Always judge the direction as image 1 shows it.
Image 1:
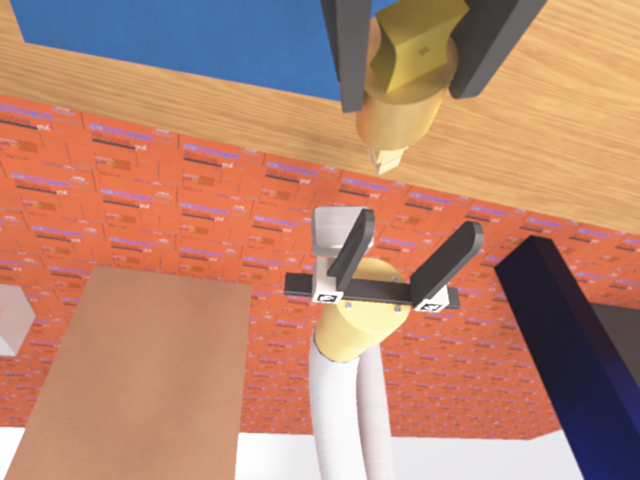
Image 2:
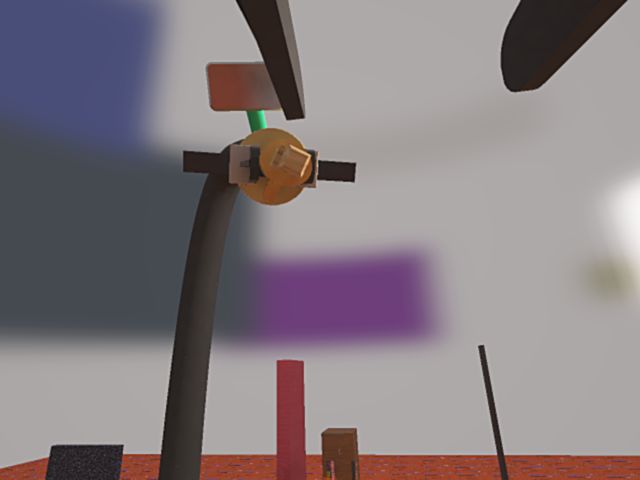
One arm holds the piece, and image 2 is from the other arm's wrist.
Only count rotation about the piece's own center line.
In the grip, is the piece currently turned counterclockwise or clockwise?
Counterclockwise
